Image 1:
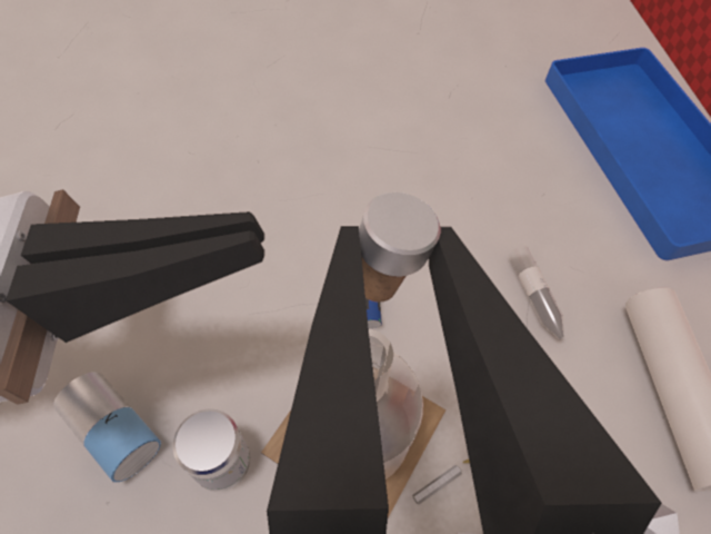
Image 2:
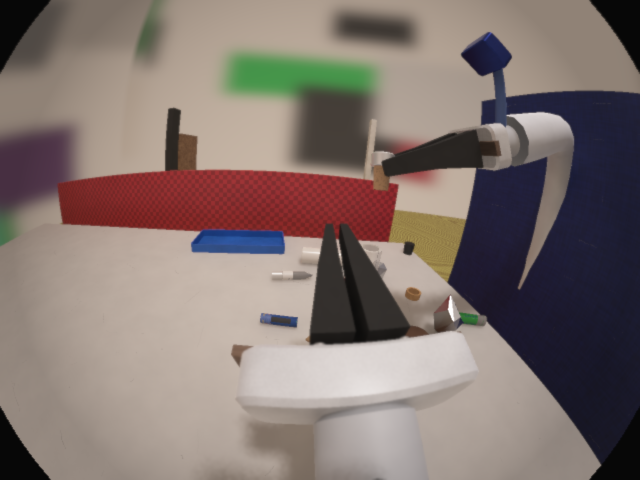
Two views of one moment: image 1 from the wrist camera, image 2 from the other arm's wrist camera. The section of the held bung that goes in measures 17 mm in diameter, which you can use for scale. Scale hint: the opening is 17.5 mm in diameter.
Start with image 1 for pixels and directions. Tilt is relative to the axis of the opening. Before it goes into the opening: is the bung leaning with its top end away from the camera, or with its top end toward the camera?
away
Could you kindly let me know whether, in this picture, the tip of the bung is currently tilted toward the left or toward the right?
The tip is tilted toward the left.
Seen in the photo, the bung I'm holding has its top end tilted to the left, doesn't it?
No
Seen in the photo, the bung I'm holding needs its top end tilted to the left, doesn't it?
Yes
